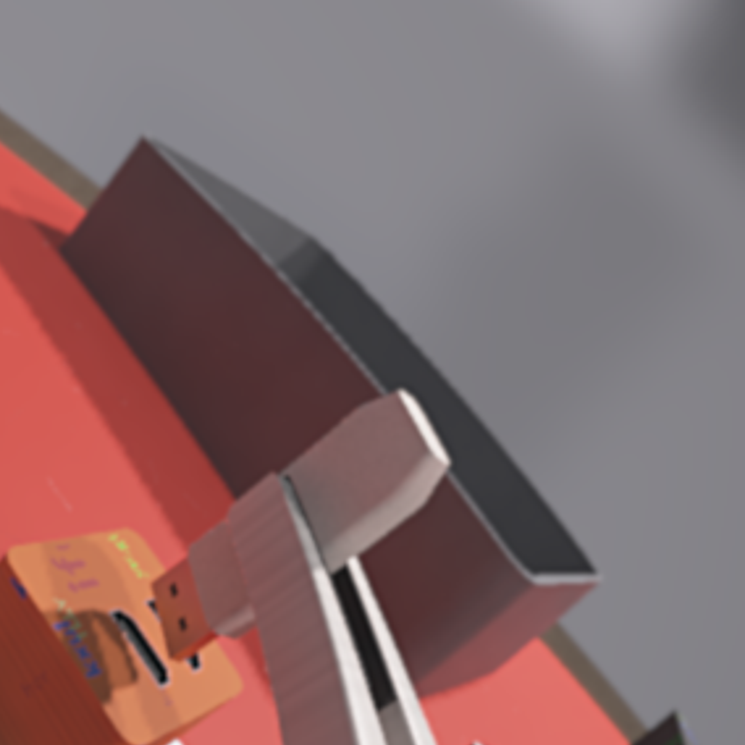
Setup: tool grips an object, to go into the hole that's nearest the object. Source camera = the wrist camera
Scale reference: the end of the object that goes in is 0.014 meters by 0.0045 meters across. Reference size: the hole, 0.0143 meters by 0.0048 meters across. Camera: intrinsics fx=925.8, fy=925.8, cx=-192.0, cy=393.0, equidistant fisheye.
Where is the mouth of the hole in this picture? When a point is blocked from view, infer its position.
(142, 646)
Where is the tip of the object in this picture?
(167, 624)
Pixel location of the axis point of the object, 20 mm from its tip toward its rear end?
(265, 553)
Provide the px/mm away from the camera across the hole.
3.2
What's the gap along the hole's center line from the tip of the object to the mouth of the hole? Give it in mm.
5.9 mm
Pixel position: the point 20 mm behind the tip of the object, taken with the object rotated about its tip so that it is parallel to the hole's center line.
(258, 542)
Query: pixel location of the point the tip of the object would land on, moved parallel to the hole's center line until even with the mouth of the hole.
(142, 646)
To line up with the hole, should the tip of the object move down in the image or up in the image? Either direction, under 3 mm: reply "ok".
ok
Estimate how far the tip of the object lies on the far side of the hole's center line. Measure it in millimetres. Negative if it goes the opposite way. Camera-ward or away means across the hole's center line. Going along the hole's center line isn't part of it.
0.0
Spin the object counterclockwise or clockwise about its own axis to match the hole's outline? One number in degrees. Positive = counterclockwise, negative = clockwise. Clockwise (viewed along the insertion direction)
27
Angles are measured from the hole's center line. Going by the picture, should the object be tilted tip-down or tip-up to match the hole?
tip-down
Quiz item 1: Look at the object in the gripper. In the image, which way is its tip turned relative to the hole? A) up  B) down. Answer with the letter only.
A
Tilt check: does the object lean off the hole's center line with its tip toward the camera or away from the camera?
away
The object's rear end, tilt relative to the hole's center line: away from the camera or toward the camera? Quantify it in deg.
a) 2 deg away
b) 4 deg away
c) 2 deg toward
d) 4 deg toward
c
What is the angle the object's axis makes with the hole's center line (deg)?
6
